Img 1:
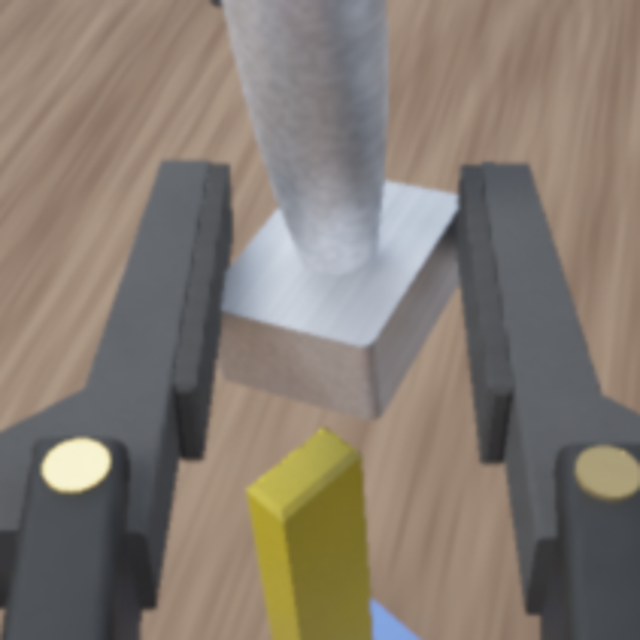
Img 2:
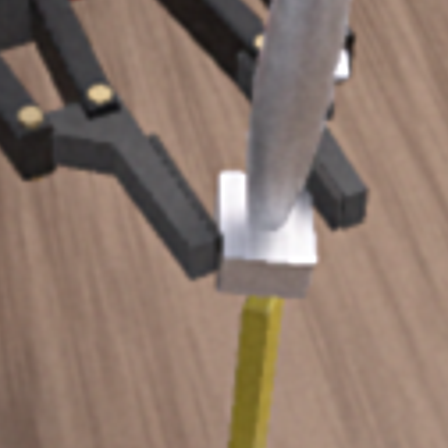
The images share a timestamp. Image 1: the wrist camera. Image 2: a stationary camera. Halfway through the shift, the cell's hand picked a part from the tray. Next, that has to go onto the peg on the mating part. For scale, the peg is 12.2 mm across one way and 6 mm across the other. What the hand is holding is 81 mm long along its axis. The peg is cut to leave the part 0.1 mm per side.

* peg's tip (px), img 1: (304, 467)
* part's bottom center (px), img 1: (347, 323)
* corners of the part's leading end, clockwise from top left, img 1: (321, 239), (468, 271), (378, 426), (216, 380)
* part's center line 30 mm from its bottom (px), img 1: (314, 73)
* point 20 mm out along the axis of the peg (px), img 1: (289, 342)
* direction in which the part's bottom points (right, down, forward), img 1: [0.11, 0.79, 0.60]
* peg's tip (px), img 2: (264, 289)
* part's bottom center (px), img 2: (259, 253)
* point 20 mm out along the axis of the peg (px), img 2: (272, 217)
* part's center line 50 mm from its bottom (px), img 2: (301, 50)
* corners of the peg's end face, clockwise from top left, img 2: (262, 270), (282, 276), (267, 309), (246, 303)
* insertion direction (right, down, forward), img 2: [0.01, 0.69, 0.72]
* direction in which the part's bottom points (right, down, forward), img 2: [-0.06, 0.66, 0.75]
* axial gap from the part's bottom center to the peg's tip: 17 mm
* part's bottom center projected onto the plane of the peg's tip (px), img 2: (252, 314)
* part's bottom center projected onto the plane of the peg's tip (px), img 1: (354, 427)
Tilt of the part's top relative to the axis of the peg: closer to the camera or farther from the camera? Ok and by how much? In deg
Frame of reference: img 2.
closer, 2°
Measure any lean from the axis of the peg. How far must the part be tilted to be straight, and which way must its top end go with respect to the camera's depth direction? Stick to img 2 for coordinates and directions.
2 degrees, top end away from the camera
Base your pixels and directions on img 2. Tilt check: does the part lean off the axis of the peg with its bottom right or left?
left
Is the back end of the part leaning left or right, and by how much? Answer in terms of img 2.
Right, 4°
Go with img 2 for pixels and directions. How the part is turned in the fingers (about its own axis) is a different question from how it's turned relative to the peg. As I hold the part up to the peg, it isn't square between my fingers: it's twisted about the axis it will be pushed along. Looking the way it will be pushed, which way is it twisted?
Clockwise
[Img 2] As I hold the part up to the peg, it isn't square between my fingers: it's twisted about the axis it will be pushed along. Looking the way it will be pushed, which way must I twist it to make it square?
Counterclockwise
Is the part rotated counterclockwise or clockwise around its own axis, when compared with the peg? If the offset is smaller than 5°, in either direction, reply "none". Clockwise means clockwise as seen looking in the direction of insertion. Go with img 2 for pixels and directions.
counterclockwise
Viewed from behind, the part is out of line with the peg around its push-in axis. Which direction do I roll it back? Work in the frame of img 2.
Clockwise
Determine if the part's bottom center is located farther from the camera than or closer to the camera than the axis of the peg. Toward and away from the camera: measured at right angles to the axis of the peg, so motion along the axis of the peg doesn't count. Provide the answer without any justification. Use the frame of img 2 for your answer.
closer
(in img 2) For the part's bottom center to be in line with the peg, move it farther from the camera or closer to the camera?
farther
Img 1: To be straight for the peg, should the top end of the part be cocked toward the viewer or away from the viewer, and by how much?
Toward the viewer, 4°
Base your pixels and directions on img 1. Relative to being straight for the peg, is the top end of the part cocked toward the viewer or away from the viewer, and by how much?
Away from the viewer, 4°
